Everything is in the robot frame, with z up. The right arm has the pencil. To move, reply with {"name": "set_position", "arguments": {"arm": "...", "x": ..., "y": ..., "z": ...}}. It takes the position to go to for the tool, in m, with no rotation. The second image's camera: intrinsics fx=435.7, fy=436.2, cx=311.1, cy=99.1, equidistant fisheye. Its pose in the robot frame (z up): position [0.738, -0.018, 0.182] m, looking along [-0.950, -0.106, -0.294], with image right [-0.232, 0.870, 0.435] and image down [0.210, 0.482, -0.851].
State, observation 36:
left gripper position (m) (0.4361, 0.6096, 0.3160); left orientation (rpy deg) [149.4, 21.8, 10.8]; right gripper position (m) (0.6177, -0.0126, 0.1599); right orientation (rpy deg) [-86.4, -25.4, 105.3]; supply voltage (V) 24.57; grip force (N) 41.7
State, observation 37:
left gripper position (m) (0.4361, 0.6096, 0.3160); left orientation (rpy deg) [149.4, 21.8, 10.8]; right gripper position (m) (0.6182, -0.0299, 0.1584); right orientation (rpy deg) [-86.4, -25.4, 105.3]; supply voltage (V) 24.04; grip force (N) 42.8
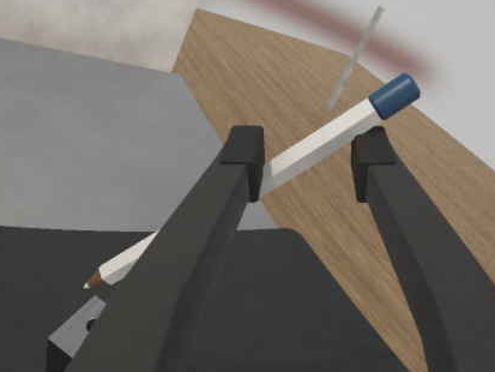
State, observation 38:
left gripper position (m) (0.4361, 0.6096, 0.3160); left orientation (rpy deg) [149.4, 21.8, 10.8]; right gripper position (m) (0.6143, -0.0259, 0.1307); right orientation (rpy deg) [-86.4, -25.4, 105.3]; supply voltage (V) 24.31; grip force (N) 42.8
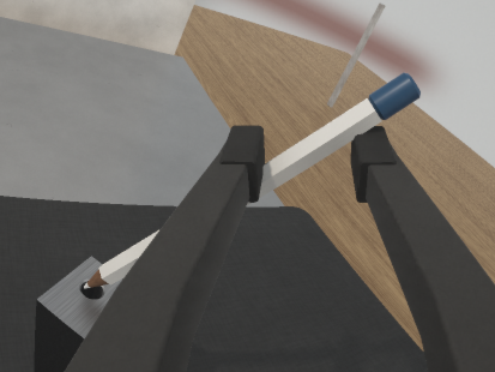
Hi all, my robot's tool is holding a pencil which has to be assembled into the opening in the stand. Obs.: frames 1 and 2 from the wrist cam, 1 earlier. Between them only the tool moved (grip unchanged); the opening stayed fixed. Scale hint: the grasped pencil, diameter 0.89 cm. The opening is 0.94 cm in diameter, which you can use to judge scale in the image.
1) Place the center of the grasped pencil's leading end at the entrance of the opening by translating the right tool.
{"name": "set_position", "arguments": {"arm": "right", "x": 0.6108, "y": -0.0242, "z": 0.1283}}
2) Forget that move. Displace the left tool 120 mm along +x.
{"name": "set_position", "arguments": {"arm": "left", "x": 0.5561, "y": 0.6096, "z": 0.3160}}
